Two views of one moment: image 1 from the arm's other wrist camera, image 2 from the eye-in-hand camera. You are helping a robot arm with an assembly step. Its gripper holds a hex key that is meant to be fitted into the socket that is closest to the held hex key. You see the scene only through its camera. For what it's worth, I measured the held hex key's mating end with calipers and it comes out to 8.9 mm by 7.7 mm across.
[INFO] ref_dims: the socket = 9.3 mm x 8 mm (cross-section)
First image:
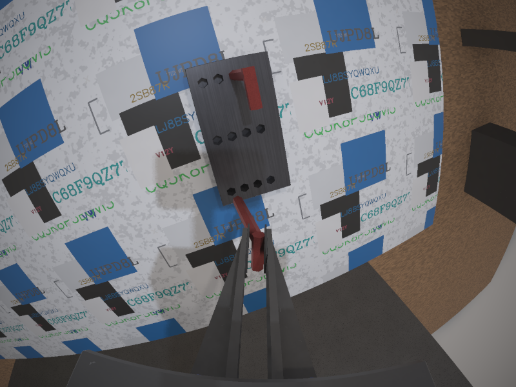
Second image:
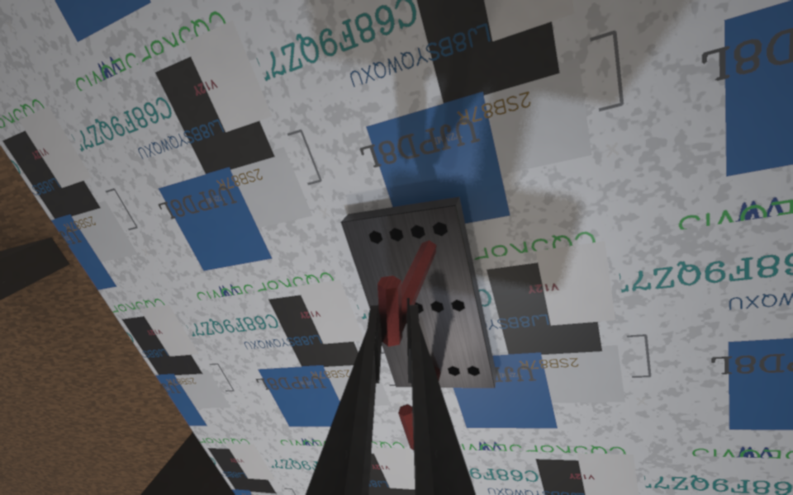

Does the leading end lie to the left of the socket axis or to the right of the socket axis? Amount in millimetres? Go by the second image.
1.3 mm left
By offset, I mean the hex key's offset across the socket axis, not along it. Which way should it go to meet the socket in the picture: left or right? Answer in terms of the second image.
Right
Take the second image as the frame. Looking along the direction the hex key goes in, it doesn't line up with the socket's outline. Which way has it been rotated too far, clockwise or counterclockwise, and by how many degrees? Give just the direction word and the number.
clockwise 14
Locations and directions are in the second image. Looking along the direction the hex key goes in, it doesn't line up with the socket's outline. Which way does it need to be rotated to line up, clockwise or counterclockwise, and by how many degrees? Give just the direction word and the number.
counterclockwise 14
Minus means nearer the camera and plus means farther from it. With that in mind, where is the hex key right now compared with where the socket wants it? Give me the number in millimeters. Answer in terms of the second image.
+1.8 mm
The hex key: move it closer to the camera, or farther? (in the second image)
Closer
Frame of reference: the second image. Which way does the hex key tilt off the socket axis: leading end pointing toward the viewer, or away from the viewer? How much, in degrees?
3° toward
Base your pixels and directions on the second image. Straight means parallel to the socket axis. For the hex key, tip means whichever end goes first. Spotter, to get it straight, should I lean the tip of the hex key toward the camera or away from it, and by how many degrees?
Away from the camera, 3°
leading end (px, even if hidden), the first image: [237, 200]
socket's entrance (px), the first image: [231, 191]
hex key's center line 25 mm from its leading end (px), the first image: [243, 212]
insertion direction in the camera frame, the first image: [-0.26, -0.42, 0.87]
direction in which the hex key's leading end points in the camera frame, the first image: [-0.28, -0.37, 0.89]
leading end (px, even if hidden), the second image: [429, 247]
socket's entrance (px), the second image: [440, 229]
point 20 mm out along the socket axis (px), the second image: [433, 244]
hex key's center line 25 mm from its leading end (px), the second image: [417, 273]
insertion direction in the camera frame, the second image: [0.27, -0.45, 0.85]
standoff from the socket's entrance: 20.5 mm
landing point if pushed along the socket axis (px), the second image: [436, 230]
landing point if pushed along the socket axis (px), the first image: [233, 190]
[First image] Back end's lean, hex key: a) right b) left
a
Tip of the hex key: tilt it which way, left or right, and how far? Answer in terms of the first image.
2° to the right
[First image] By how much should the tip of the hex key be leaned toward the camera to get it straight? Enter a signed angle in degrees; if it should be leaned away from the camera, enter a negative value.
2°
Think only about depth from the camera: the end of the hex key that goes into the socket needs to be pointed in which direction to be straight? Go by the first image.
Toward the camera
